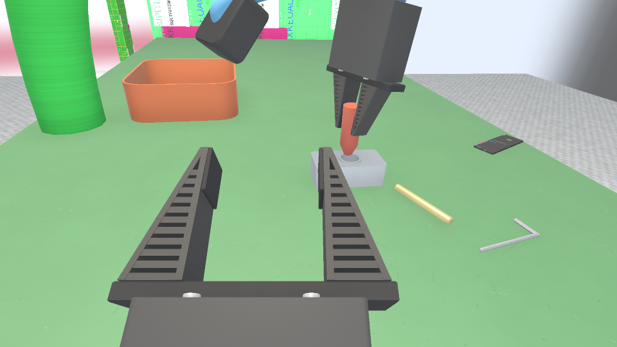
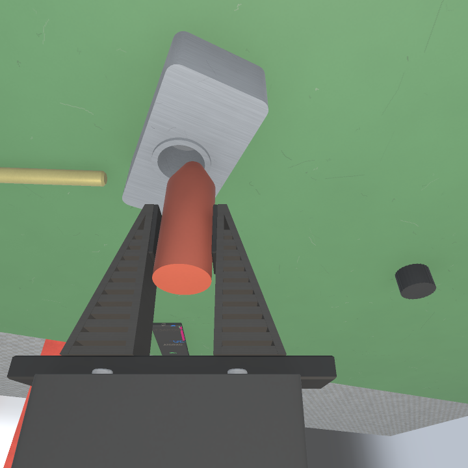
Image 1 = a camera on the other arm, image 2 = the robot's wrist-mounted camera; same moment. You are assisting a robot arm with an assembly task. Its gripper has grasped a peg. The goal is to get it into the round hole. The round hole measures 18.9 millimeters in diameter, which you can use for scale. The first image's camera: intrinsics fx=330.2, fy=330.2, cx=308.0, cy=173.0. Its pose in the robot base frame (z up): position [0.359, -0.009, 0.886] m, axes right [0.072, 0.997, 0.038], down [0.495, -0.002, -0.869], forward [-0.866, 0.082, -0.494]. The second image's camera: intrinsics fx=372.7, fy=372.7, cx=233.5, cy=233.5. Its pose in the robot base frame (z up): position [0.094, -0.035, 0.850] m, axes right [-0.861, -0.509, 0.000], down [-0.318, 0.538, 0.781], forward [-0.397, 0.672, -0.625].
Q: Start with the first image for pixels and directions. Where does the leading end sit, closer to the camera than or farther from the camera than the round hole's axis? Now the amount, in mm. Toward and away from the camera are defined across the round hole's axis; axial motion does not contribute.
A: 4.1 mm farther
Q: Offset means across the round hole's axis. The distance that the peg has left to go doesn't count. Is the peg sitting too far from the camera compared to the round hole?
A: Yes
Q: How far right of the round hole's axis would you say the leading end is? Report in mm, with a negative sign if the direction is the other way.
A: -2.7
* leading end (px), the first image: [347, 153]
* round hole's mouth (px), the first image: [349, 157]
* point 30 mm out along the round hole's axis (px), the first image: [353, 130]
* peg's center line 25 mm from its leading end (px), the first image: [350, 131]
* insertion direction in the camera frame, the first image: [-0.04, 0.87, 0.49]
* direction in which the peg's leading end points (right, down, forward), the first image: [-0.04, 0.87, 0.49]
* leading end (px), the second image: [193, 169]
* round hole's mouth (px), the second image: [181, 164]
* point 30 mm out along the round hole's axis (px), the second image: [173, 221]
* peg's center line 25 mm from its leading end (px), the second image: [188, 216]
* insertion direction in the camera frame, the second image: [0.00, -0.78, 0.62]
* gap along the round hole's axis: 1.9 mm
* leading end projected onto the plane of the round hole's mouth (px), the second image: [193, 165]
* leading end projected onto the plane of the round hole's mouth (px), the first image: [347, 155]
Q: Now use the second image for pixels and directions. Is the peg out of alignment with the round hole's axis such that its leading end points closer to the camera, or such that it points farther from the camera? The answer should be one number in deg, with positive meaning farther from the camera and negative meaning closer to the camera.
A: 0
